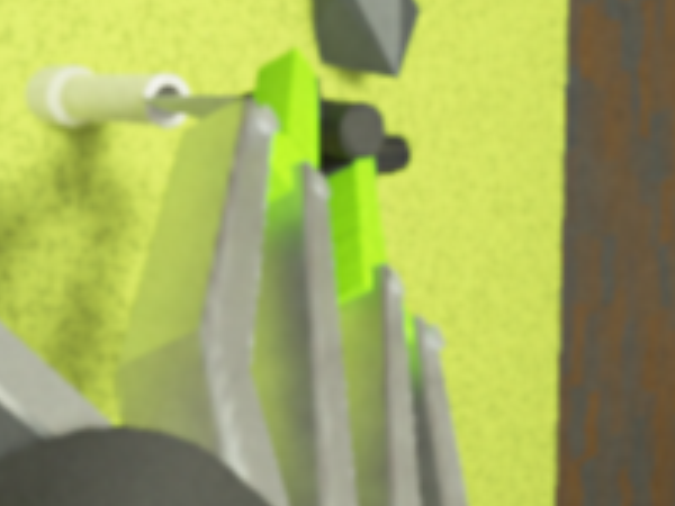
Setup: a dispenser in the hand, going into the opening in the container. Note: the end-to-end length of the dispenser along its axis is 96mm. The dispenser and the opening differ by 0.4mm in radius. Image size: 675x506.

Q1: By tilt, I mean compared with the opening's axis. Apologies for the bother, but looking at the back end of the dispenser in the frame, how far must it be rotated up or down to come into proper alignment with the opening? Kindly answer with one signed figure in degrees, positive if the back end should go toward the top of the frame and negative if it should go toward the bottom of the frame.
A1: +2°
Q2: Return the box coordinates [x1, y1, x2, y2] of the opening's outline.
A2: [151, 82, 183, 120]
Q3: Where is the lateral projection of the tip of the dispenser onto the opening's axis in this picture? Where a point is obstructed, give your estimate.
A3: (170, 101)
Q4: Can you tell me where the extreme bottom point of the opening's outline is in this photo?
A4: (166, 120)
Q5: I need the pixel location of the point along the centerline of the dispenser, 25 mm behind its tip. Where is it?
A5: (189, 105)
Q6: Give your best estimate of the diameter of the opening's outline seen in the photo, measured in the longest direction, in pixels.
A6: 37
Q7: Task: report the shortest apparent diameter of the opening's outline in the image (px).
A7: 32
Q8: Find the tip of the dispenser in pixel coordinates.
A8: (146, 99)
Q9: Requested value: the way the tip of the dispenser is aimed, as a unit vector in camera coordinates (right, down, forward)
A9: [-0.59, -0.05, 0.81]
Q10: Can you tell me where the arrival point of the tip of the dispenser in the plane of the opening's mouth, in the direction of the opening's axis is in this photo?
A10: (143, 99)
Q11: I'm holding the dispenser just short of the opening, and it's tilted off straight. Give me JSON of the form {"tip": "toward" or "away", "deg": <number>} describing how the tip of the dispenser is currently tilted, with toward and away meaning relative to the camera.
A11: {"tip": "away", "deg": 4}
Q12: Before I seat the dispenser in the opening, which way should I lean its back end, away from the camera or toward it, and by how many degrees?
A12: Away from the camera, by 4 degrees.
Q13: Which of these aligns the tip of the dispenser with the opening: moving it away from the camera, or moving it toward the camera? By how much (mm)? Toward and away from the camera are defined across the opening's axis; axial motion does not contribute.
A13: 7.8 mm away
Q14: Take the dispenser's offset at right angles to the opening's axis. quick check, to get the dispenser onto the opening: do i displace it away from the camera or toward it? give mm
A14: away from the camera, 7.8 mm
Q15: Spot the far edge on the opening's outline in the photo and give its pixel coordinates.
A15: (183, 102)
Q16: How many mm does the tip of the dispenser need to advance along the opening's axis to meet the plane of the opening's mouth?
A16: 1.5 mm
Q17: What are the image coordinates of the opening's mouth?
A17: (167, 101)
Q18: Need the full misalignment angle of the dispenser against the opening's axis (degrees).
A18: 4
